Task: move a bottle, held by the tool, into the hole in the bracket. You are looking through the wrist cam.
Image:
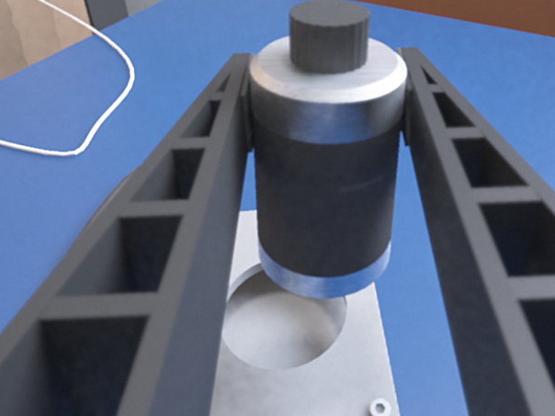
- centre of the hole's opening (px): (283,307)
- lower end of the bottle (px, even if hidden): (324,250)
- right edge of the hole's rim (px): (346,300)
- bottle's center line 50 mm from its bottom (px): (327,102)
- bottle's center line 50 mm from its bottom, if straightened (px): (317,110)
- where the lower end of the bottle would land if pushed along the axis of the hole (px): (327,329)
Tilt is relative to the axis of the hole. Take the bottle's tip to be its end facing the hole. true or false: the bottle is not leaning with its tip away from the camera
true
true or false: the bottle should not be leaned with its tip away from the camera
false
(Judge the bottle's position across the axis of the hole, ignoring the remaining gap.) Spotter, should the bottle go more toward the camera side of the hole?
No
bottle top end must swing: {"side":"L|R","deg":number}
{"side":"L","deg":3}
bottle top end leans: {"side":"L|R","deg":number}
{"side":"R","deg":3}
